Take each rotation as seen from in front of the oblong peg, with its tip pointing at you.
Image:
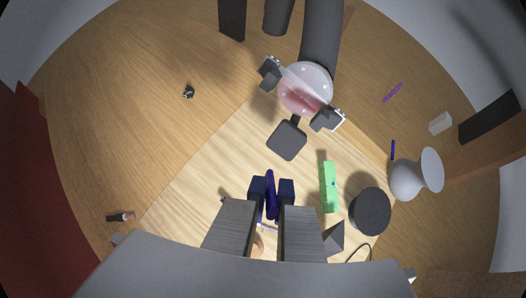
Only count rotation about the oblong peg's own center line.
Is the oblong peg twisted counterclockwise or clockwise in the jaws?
Counterclockwise
